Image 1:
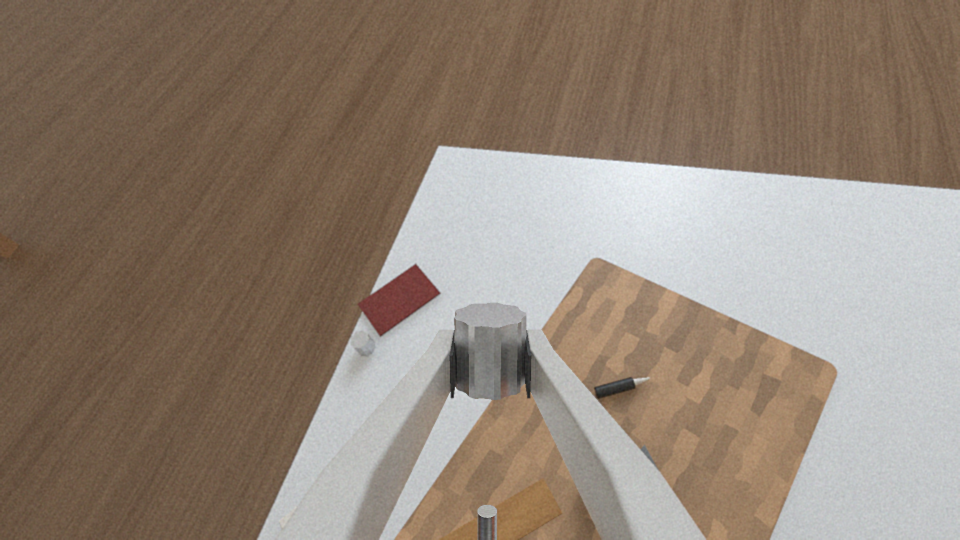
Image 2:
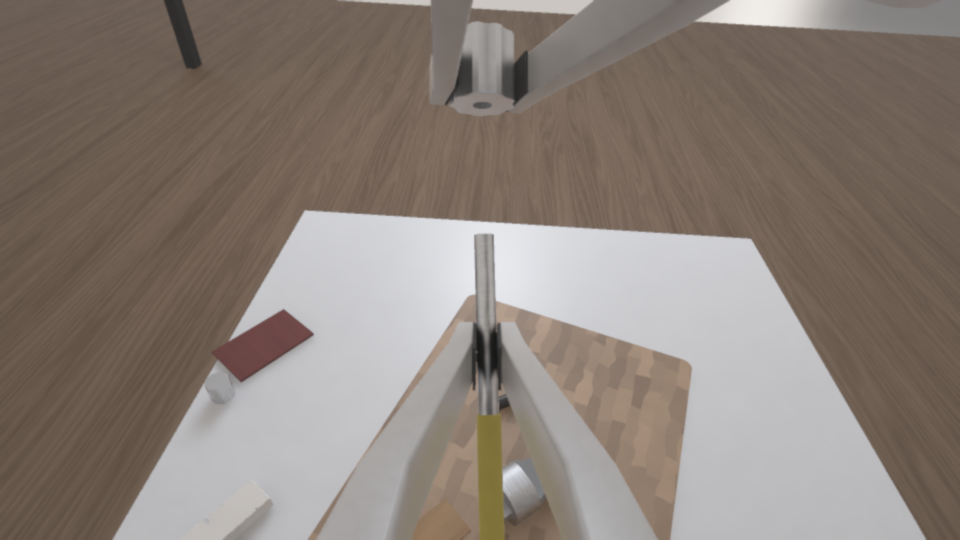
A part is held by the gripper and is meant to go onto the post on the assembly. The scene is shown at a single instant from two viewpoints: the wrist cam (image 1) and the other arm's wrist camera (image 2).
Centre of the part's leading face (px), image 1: [489, 383]
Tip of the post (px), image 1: [487, 511]
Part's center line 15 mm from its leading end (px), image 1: [489, 340]
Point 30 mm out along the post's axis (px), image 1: [487, 430]
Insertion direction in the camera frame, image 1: [0.00, 0.98, 0.19]
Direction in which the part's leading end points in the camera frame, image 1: [0.00, 0.97, 0.26]
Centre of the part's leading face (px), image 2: [482, 105]
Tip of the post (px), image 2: [483, 235]
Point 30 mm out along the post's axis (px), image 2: [481, 148]
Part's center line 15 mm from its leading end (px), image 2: [482, 63]
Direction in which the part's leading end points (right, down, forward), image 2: [0.00, 1.00, -0.04]
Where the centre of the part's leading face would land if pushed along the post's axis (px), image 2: [485, 235]
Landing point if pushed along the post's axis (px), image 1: [489, 509]
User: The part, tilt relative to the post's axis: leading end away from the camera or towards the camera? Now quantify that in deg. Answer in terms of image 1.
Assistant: 4° away
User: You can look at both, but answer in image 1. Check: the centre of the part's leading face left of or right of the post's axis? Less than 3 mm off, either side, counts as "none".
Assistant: none
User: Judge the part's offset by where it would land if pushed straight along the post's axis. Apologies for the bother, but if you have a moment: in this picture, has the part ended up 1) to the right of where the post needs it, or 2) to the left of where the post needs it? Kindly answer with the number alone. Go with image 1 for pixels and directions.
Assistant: 1
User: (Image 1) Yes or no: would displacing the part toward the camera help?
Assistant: Yes
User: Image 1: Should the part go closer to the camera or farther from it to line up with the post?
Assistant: Closer
